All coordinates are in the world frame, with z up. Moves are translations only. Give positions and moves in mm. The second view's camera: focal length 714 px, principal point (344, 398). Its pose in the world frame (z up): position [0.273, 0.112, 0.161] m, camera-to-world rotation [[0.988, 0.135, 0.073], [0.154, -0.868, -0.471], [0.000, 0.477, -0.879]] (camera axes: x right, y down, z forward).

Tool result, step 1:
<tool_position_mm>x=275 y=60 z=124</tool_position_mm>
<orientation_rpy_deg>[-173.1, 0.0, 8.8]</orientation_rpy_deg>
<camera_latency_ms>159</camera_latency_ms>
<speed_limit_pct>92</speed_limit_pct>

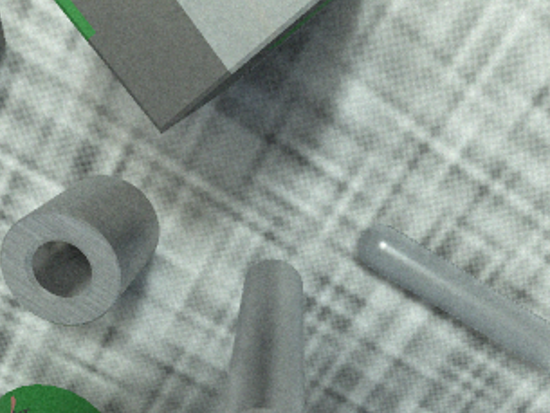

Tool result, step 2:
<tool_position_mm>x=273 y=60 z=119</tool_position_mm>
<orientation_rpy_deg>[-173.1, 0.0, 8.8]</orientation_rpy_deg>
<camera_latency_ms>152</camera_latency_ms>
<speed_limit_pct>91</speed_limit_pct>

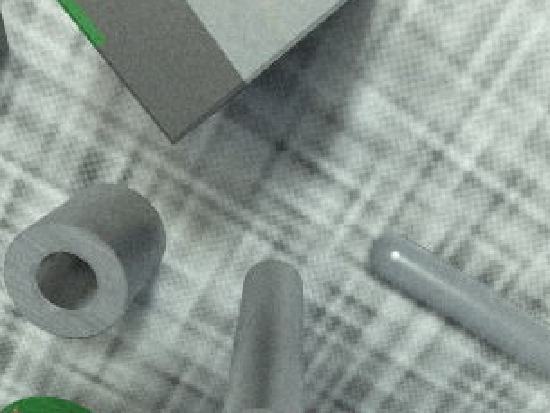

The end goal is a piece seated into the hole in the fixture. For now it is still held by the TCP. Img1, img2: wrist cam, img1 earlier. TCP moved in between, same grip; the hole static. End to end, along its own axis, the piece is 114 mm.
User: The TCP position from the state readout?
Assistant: x=273 y=60 z=119
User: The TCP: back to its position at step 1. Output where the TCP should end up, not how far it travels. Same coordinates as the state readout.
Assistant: x=275 y=60 z=124
